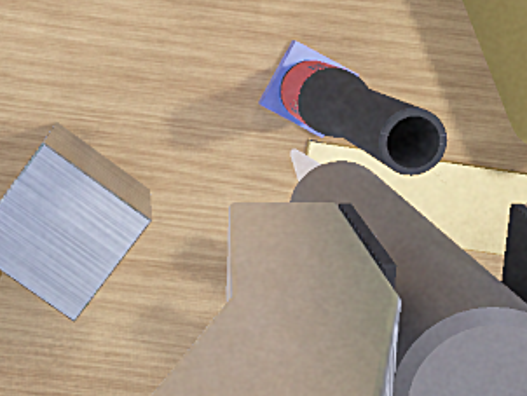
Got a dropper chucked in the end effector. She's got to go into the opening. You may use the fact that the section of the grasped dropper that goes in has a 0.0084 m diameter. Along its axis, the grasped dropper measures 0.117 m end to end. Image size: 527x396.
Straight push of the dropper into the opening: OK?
No. Swing the dropper's tail end 2° to the right, pivoting on its leading end. Shift the dropper 23.8 mm to the right and 1.7 mm toward the top of the picture. Then push it straight in.
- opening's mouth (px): [413, 142]
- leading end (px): [294, 153]
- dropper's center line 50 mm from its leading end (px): [338, 208]
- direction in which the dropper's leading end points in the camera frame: [0.04, -0.20, 0.98]
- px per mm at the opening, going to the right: 5.1
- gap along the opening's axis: 2.8 mm
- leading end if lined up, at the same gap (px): [417, 144]
